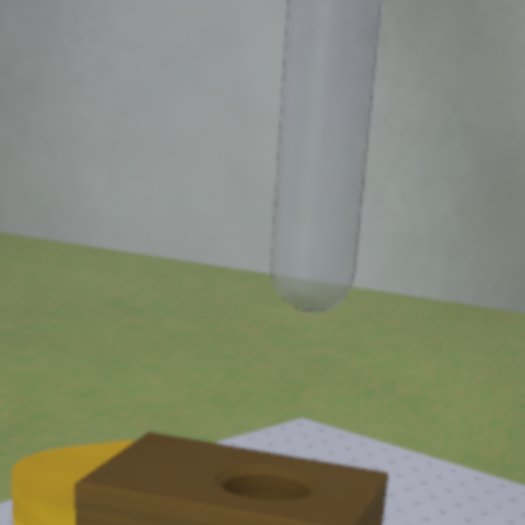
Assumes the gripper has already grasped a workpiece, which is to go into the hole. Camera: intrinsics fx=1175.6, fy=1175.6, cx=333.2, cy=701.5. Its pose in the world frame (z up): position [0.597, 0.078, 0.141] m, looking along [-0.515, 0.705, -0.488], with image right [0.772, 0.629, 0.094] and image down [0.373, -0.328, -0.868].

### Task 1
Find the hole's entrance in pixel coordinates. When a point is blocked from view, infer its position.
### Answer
(266, 481)
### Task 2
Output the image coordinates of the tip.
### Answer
(309, 311)
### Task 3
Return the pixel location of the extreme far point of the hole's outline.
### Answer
(268, 467)
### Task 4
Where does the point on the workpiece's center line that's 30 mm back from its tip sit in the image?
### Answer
(327, 85)
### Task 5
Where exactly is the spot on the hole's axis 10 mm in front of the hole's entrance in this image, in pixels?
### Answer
(271, 419)
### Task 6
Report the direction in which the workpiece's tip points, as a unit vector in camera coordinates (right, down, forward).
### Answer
[-0.09, 0.87, 0.49]
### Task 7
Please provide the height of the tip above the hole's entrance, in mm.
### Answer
26.0 mm
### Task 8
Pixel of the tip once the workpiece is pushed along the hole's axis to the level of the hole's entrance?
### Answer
(295, 478)
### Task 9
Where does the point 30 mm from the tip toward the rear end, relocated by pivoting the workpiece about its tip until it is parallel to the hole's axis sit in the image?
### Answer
(327, 85)
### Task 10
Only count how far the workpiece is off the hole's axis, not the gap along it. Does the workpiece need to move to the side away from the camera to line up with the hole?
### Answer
No
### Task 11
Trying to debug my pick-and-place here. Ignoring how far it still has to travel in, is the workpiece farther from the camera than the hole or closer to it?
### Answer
Farther
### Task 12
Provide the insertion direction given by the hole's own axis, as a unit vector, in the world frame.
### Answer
[0.00, 0.00, -1.00]
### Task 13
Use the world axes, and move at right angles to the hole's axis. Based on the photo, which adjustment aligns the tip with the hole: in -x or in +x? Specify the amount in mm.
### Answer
-x, 1.6 mm
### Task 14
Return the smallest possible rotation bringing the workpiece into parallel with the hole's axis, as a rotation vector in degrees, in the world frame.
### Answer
[0, 0, 0]
